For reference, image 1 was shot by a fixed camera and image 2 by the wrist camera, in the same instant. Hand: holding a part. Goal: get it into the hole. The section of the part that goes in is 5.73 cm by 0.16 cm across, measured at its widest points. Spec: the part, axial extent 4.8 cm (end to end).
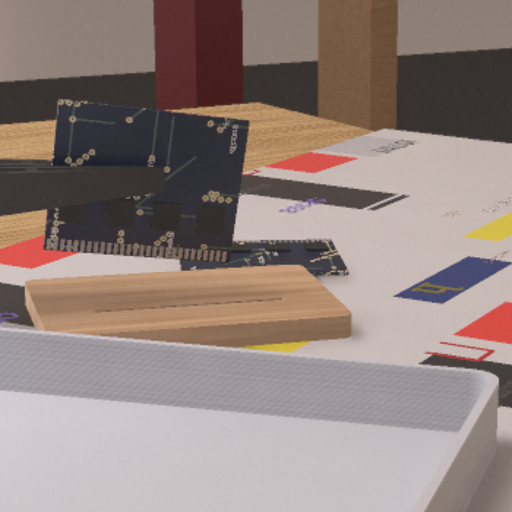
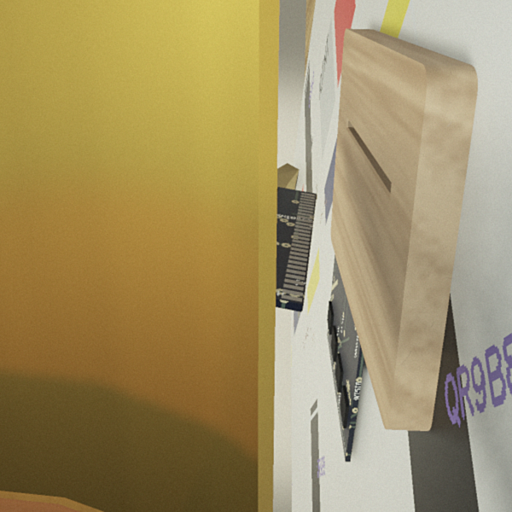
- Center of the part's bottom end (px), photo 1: (138, 256)
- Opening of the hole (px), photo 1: (191, 304)
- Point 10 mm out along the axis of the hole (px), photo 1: (190, 273)
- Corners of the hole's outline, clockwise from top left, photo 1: (95, 309), (281, 297), (282, 299), (96, 311)
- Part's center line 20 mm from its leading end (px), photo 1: (145, 196)
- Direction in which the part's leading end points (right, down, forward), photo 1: [-0.22, 0.92, 0.34]
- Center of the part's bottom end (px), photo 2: (311, 240)
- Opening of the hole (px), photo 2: (363, 150)
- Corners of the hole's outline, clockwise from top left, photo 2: (346, 119), (390, 184), (389, 196), (346, 127)
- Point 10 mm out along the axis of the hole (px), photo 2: (319, 148)
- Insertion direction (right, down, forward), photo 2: [1.00, 0.03, -0.01]
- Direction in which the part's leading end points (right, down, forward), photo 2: [0.98, 0.17, -0.09]
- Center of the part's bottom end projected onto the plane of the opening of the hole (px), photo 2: (367, 242)
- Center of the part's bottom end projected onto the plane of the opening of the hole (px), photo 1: (139, 292)
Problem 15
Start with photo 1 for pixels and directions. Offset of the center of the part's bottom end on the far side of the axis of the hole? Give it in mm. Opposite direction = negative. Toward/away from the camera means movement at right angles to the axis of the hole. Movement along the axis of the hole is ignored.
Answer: 14.8
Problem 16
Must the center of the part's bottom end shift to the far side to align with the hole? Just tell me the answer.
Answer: No
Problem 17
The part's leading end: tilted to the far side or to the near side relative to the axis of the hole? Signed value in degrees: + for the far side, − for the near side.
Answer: 5
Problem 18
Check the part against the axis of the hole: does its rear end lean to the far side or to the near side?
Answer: Near side
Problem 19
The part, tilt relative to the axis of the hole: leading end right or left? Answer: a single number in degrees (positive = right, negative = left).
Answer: -8
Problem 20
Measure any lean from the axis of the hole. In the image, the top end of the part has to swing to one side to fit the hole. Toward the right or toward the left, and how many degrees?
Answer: Toward the left, 8°
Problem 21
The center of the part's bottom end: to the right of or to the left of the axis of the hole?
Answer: Left
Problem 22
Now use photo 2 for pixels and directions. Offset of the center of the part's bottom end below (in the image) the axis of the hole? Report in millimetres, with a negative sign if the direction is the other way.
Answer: 20.4
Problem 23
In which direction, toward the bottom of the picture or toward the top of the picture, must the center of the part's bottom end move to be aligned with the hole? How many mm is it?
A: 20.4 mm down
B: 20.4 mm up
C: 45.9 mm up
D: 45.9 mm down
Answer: B
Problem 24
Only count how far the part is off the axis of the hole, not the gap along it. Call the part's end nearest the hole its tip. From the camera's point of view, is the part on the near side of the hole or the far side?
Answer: The near side.
